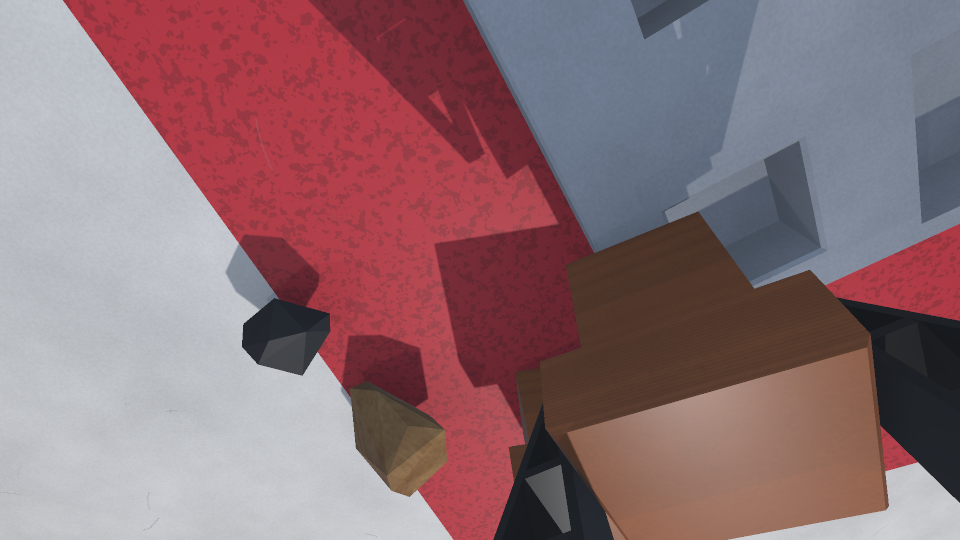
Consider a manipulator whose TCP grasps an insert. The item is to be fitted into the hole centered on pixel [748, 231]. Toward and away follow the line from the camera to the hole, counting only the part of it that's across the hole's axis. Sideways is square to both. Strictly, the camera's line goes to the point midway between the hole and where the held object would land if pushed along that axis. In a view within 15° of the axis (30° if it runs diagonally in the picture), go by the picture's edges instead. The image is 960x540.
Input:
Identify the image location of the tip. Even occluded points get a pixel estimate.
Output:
(648, 284)

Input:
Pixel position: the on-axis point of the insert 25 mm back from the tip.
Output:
(678, 357)

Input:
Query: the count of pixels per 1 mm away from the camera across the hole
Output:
3.1

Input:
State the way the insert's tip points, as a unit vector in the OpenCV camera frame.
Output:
[0.04, -0.57, 0.82]

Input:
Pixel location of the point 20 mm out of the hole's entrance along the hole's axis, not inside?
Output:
(802, 273)

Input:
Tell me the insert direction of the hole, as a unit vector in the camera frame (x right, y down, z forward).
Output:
[-0.08, -0.51, 0.86]

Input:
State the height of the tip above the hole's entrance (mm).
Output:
4 mm

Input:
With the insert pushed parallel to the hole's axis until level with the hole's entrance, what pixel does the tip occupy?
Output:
(641, 276)

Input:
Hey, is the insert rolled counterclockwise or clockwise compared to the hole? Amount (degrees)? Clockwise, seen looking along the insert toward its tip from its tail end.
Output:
clockwise, 1.5°

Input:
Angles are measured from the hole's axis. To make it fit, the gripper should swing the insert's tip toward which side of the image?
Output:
Left

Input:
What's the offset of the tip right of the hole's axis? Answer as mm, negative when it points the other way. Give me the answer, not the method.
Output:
-25

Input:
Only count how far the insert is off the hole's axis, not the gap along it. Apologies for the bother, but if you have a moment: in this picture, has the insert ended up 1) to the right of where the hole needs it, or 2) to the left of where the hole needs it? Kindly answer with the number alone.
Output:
2
